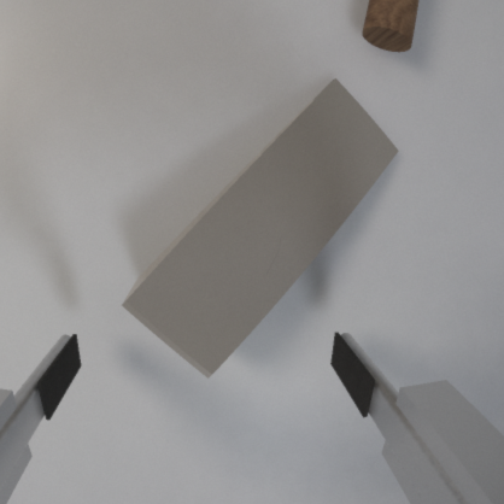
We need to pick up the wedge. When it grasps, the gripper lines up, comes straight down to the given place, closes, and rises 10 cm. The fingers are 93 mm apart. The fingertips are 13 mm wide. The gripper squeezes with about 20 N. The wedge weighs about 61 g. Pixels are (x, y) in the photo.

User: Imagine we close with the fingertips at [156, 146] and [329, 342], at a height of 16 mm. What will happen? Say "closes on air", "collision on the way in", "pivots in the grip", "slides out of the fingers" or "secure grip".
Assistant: secure grip
